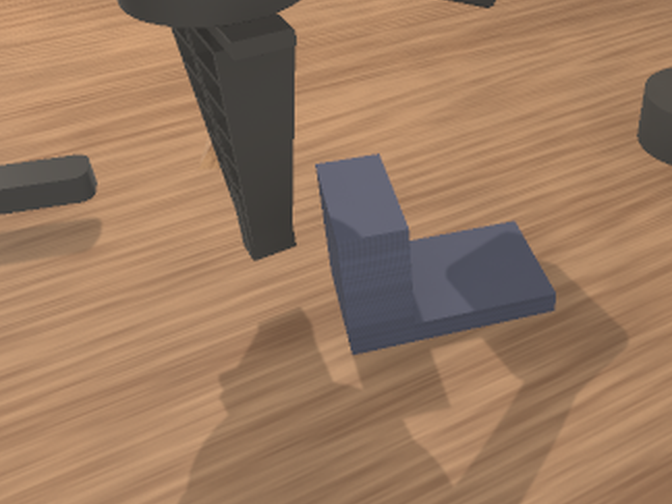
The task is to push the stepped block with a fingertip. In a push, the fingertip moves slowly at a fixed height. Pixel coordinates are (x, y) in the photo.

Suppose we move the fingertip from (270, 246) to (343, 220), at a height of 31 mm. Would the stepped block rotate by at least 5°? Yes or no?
Yes
